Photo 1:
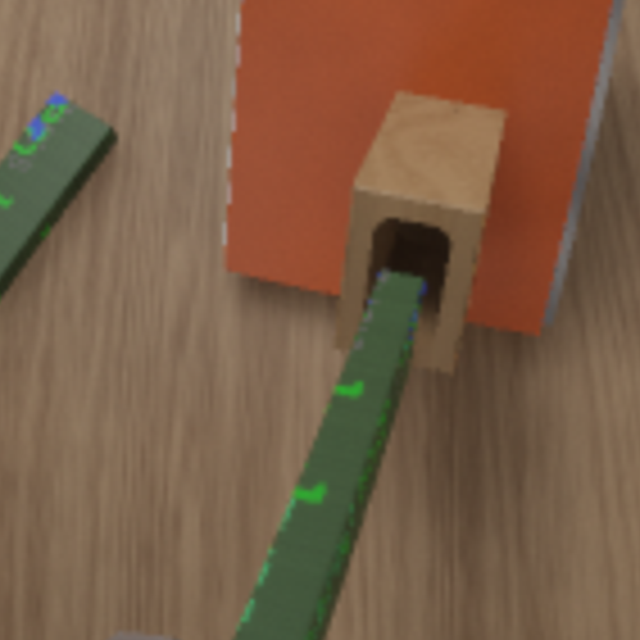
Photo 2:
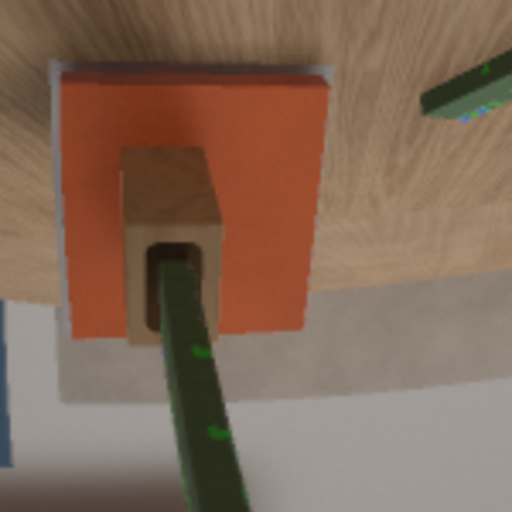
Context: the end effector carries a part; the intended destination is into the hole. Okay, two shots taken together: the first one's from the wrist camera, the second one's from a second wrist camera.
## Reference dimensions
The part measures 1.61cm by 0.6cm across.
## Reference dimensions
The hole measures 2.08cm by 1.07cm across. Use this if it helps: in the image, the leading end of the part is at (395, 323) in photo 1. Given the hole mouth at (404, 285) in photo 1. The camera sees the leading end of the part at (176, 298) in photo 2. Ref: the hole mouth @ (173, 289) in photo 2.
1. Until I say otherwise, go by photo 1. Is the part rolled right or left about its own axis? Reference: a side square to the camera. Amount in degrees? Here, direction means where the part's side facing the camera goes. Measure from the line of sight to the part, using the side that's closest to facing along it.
7.6° left
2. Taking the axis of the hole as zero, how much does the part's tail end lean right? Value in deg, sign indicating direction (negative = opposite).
-0.2
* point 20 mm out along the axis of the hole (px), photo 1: (376, 372)
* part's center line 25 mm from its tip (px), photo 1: (353, 444)
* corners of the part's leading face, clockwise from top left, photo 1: (380, 269), (425, 278), (409, 373), (366, 364)
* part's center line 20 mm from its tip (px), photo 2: (188, 371)
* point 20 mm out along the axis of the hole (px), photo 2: (184, 357)
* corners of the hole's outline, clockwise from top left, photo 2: (144, 242), (203, 241), (200, 331), (145, 333)
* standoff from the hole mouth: 6 mm
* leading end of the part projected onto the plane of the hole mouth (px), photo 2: (173, 279)
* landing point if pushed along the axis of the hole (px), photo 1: (403, 298)
